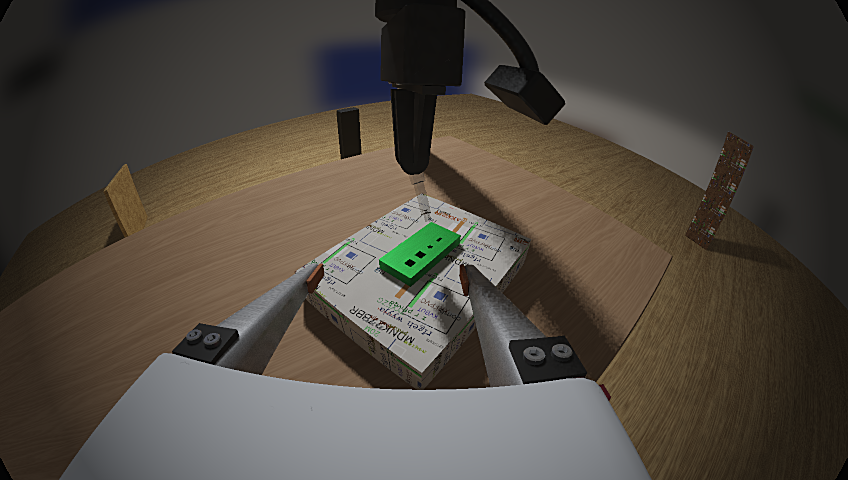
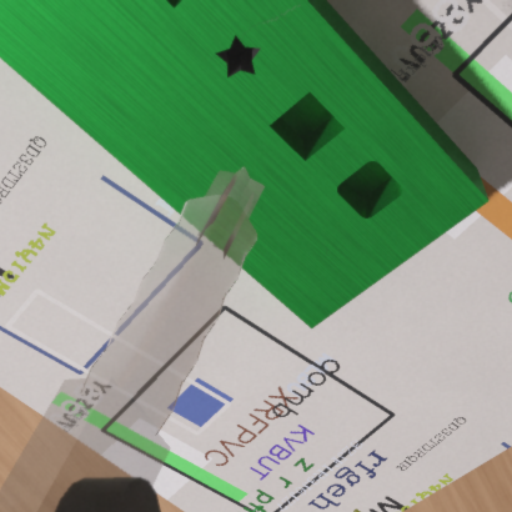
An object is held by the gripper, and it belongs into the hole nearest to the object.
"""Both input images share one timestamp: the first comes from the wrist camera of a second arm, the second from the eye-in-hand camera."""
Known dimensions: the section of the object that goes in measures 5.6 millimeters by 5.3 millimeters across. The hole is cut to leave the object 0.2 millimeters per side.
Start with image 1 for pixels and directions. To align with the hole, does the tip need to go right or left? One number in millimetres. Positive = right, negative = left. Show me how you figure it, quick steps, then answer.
Tip at (428, 221), hole at (430, 246)
Gap along the axis ≈ 29.3 mm
Pushed straight in, it lands at (426, 247)
Its miss has a component of 3.1 px left
Scale that way ≈ 1.09 px/mm
Offset = 3.1 / 1.09 = 2.8 mm
Answer: 2.8
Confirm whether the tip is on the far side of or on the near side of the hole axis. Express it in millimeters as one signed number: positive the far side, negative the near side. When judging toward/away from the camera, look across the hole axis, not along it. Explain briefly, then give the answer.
Image 1: tip at (428, 221), hole at (430, 246)
Image 2: tip at (241, 183), hole at (238, 58)
Let g be the gap along the axis, d the offset away from image 1's camera, and s the offset to the right in image 1
s ≈ -2.9 mm
In image 1 it looks 22.0 mm out along the axis: 0.78 g + 0.63 d = 22.0
In image 2 it looks 0.8 mm across the axis (right is positive): -0.99 d + 0.15 s = 0.8
Solving: g = 29.2 mm, d = -1.2 mm
Answer: -1.2
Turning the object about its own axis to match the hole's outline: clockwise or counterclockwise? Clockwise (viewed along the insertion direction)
counterclockwise
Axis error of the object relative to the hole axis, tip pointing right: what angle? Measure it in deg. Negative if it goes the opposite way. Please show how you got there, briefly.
Tip at (428, 221)
30 mm back along its center line: (419, 187)
If it were straight, that would be at (429, 190)
The difference has a component of 10.2 px left
At about 1.23 px/mm, that's 10.2 / 1.23 = 8.3 mm
Its rear end leans asin(8.3 / 30) = 16° that way, so its tip points right
Answer: 16
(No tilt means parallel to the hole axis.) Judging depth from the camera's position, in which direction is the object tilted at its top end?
Away from the camera's position
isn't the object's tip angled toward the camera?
yes
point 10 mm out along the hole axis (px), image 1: (430, 238)
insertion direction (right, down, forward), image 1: [-0.03, 0.79, 0.61]
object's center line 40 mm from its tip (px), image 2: (92, 464)
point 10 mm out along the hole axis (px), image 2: (237, 88)
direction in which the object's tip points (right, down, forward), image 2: [0.31, -0.73, 0.61]
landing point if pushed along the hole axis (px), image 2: (244, 78)
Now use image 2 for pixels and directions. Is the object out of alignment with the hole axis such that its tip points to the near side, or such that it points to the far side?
near side
